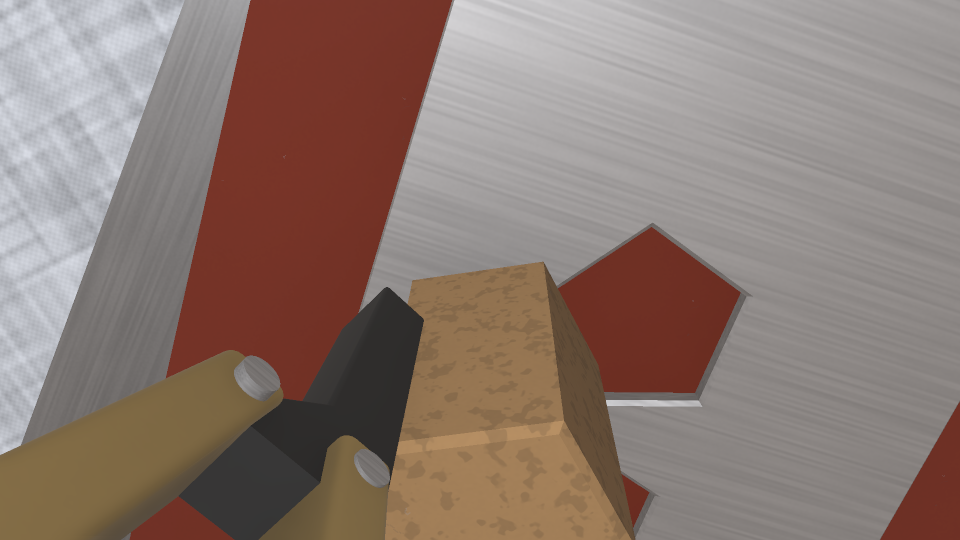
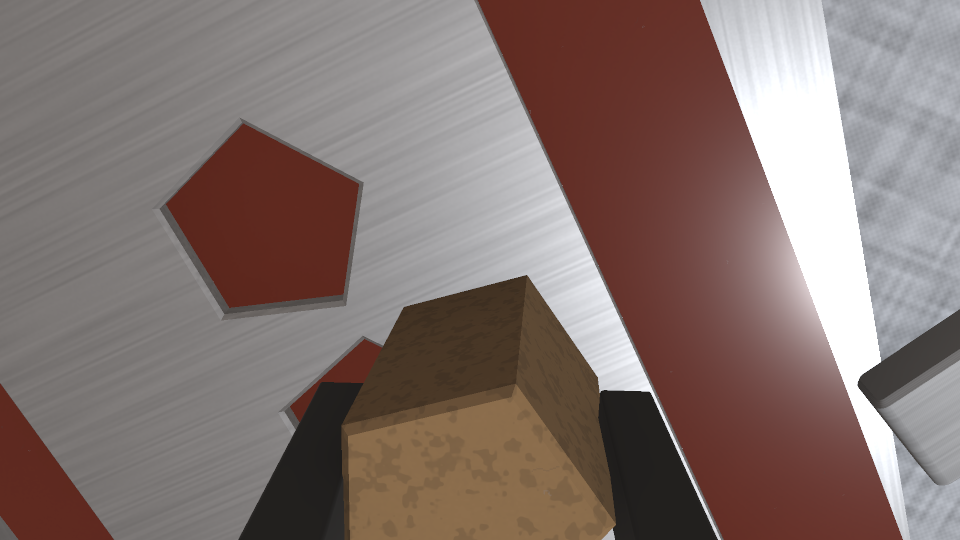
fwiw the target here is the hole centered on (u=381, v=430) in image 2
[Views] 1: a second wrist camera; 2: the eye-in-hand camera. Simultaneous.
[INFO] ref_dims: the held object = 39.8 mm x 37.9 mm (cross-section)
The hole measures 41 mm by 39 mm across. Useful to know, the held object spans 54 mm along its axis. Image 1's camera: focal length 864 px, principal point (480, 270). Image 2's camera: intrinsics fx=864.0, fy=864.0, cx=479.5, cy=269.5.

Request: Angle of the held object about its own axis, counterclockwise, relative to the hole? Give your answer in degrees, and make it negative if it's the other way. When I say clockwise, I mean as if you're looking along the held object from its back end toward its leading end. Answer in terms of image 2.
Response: -27

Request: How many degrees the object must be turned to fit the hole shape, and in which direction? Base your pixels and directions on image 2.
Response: 27° counterclockwise

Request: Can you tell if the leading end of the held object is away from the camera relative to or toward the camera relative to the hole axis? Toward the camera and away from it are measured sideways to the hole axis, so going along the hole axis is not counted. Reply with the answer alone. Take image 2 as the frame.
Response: Toward

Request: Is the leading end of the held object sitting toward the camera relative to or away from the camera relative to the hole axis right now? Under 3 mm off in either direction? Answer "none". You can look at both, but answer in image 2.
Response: Toward

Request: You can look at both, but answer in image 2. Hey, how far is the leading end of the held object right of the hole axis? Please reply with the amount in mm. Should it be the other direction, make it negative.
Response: 20.5

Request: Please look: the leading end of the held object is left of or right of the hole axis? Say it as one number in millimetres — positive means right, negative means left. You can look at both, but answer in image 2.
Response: 20.5

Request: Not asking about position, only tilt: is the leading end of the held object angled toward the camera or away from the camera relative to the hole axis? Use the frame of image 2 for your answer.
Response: Away
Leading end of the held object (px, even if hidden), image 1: (491, 346)
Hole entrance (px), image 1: (645, 327)
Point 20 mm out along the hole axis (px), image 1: (662, 370)
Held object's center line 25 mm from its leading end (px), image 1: (491, 420)
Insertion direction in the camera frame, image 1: [0.02, -0.33, 0.94]
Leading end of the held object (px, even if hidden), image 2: (490, 368)
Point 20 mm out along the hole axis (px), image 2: (368, 481)
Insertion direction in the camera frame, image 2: [0.02, -0.33, 0.94]
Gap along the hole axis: 12.5 mm
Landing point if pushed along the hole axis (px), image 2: (490, 342)
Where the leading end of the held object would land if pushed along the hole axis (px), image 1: (492, 321)

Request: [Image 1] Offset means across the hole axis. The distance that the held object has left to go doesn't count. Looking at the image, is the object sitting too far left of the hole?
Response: Yes

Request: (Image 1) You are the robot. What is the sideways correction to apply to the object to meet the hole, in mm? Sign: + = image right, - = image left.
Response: +30.9 mm

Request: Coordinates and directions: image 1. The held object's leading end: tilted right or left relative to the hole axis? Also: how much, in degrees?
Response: 1° right
